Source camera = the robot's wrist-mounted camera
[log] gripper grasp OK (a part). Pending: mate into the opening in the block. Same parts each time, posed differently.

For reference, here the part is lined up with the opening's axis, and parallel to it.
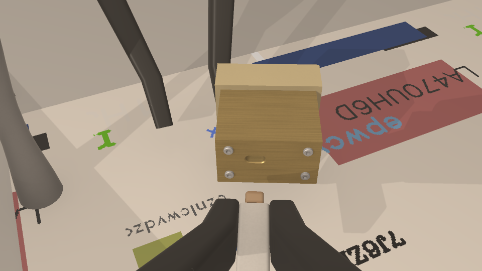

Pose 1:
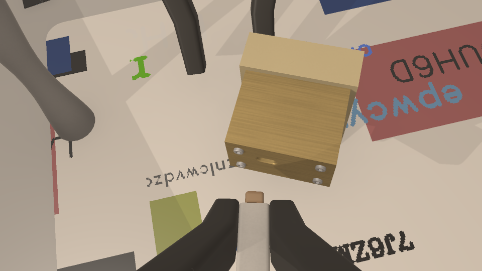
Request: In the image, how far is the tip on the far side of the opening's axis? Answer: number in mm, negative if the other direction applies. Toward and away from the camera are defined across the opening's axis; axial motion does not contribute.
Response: -0.2

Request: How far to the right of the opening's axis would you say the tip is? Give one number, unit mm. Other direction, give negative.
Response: -1.4

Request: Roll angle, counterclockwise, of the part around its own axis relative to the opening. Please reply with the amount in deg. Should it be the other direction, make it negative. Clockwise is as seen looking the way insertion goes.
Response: 0

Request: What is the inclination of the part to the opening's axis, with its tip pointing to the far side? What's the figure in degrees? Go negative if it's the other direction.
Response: +24

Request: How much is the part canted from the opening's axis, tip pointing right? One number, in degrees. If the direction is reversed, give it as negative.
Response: -10
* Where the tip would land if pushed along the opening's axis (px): [263, 159]

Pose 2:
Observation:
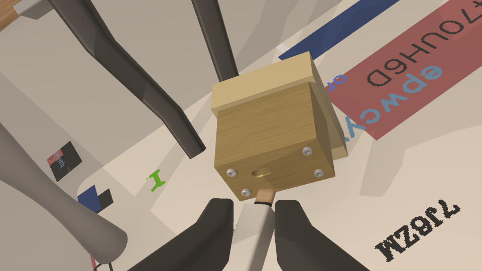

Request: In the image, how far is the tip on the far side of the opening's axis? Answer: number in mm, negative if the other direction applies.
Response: -4.6

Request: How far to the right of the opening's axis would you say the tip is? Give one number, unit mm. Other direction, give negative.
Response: +2.1

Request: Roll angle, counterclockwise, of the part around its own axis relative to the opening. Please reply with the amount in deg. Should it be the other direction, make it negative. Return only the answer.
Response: 0

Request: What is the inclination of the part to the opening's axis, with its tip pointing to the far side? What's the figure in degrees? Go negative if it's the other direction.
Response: -10

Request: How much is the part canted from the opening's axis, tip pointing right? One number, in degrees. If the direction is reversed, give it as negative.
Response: +18
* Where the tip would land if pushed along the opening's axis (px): [266, 165]

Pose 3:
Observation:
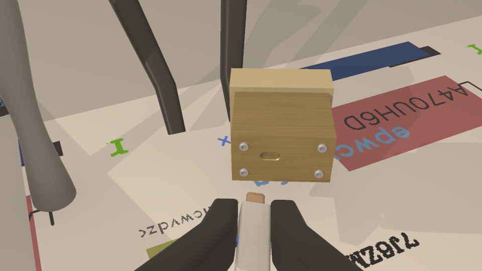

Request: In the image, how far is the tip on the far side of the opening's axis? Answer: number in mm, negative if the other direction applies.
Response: +1.1

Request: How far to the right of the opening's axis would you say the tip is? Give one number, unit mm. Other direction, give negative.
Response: -6.0

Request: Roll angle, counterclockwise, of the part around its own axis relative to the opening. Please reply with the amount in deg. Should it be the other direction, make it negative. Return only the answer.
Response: -9

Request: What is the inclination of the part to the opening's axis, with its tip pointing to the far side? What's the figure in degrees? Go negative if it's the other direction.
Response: 0

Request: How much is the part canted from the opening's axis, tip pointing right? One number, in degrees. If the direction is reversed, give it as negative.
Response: +1
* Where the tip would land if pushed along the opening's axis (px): [256, 158]
